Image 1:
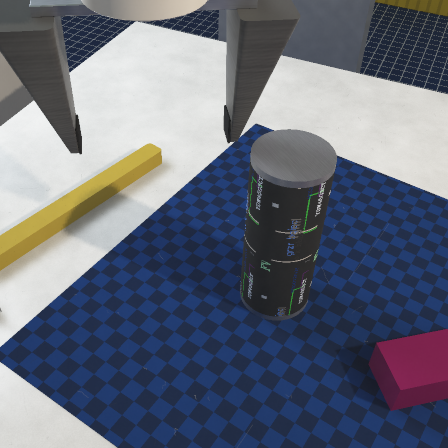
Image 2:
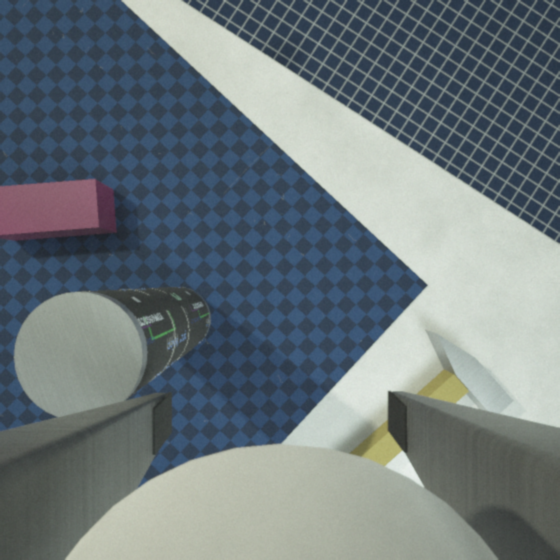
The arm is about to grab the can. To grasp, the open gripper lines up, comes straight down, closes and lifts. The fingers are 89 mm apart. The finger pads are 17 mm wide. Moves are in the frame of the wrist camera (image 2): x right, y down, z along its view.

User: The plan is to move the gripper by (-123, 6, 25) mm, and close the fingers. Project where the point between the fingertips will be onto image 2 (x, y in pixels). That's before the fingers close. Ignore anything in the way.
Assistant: (28, 401)

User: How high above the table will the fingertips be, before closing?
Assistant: 109 mm

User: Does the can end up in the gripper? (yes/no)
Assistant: no

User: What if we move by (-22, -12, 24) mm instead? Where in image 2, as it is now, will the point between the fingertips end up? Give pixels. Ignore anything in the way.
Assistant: (235, 366)

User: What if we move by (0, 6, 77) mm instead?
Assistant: (279, 373)
